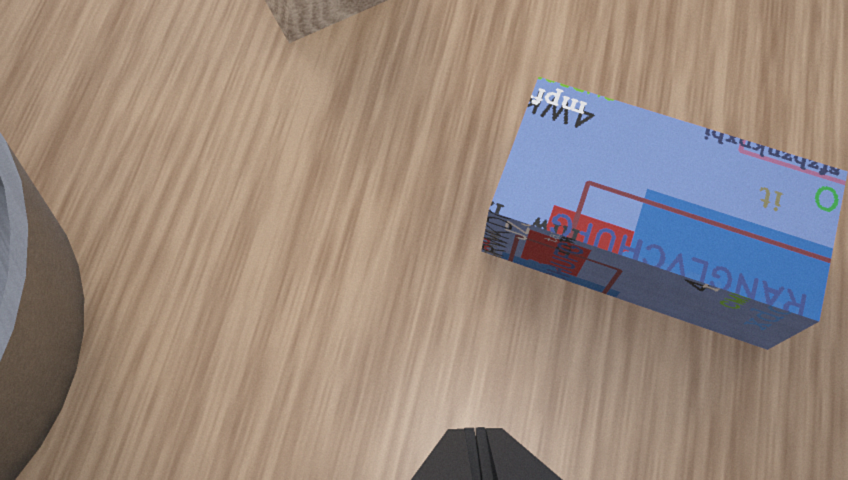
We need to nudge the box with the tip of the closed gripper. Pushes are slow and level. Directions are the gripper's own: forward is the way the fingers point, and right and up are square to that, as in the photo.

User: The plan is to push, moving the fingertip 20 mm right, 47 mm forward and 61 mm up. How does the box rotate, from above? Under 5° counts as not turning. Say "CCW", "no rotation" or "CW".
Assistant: CW

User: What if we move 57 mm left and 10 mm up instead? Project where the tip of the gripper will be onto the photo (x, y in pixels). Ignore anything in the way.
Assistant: [208, 407]
